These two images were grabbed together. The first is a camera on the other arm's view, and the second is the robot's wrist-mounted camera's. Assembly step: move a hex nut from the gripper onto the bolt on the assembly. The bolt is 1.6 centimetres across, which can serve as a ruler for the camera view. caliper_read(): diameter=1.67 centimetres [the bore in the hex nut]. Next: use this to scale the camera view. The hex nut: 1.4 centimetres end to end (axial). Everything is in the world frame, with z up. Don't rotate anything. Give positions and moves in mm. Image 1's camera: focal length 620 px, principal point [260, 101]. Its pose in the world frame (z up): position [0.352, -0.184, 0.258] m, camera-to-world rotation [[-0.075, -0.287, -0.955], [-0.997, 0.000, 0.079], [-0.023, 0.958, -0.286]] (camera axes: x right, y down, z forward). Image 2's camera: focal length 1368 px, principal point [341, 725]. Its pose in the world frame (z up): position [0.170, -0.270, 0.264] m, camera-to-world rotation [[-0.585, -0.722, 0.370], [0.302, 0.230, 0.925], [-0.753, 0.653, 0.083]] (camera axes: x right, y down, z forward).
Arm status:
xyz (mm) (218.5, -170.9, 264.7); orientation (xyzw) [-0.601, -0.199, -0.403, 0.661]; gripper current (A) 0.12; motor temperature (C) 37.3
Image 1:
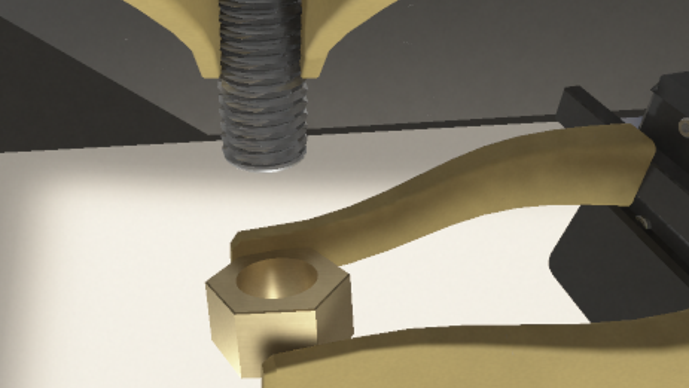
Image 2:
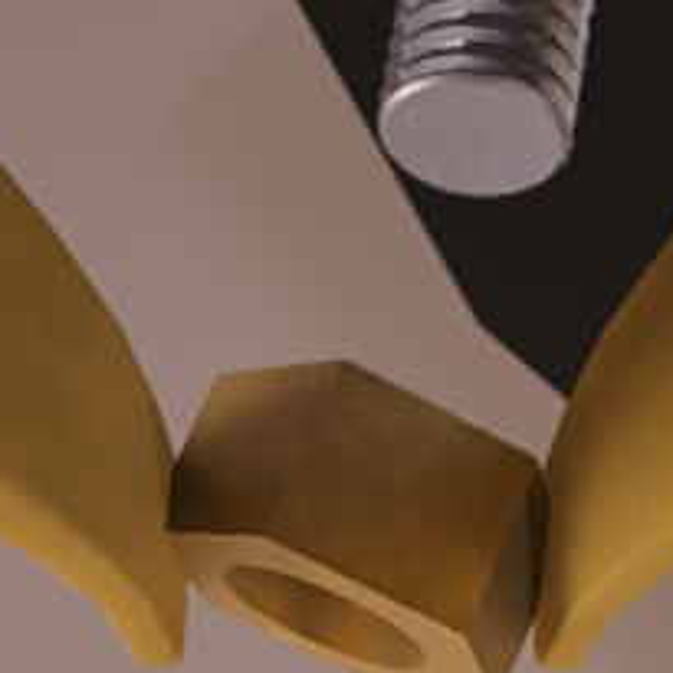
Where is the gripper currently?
(218.5, -170.9, 264.7)
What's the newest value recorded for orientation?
[-0.601, -0.199, -0.403, 0.661]
